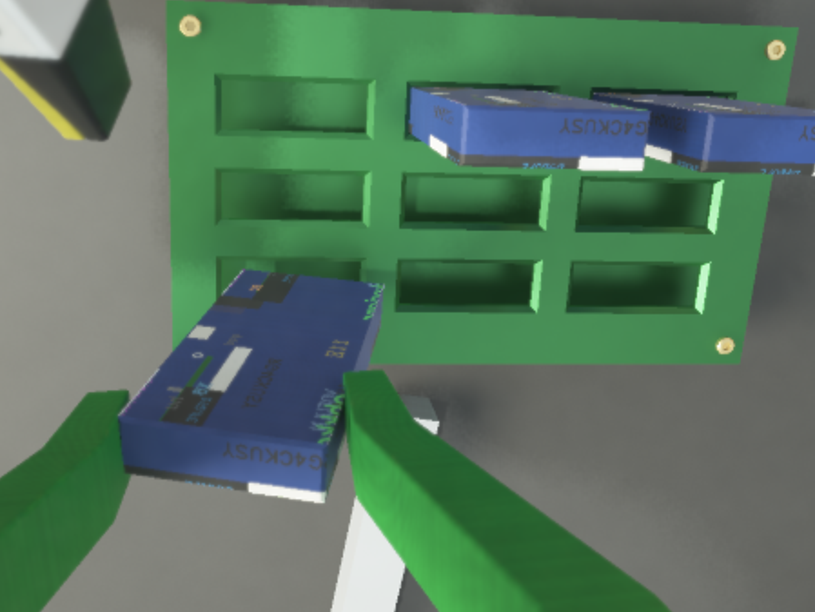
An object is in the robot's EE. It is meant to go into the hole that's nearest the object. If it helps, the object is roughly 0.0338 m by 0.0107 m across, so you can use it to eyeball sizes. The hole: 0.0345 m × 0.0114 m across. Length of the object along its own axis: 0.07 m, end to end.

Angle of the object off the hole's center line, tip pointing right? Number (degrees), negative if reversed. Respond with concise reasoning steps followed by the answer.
Tip at (312, 296)
50 mm back along its center line: (254, 399)
If it were straight, that would be at (324, 383)
The difference has a component of 72.3 px left
At about 5.61 px/mm, that's 72.3 / 5.61 = 12.9 mm
Its rear end leans asin(12.9 / 50) = 15° that way, so its tip points right
So: 15
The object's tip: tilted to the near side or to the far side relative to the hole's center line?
Near side
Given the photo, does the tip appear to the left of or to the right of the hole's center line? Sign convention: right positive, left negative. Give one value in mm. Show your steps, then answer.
Tip at (312, 296), hole at (291, 284)
Gap along the axis ≈ 8.7 mm
Pushed straight in, it lands at (310, 285)
Its miss has a component of 19.0 px right
Scale that way ≈ 4.03 px/mm
Offset = 19.0 / 4.03 = 4.7 mm
So: 4.7
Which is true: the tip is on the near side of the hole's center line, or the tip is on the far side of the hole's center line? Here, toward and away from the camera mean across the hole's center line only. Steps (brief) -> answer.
Tip at (312, 296), hole at (291, 284)
Gap along the axis ≈ 8.7 mm
Pushed straight in, it lands at (310, 285)
Its miss has a component of 3.2 px to the far side
Scale that way ≈ 3.84 px/mm
Offset = 3.2 / 3.84 = 0.8 mm
So: Far side
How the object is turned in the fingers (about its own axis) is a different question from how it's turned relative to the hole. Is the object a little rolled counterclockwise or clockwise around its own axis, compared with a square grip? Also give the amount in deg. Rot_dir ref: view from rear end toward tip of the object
5 degrees clockwise
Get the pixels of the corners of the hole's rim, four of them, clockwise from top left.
(221, 261), (361, 263), (359, 306), (221, 305)
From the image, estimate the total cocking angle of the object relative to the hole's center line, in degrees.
15
